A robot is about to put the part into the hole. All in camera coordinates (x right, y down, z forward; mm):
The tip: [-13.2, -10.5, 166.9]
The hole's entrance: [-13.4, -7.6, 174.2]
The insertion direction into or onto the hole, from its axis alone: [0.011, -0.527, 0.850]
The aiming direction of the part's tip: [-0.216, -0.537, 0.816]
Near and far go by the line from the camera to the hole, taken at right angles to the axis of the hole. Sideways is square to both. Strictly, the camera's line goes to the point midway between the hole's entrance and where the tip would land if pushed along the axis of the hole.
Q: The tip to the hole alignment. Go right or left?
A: Right
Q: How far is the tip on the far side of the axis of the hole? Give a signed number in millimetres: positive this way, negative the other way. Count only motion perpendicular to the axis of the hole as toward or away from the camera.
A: -6.2
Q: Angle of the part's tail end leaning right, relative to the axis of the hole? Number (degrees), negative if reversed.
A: 13
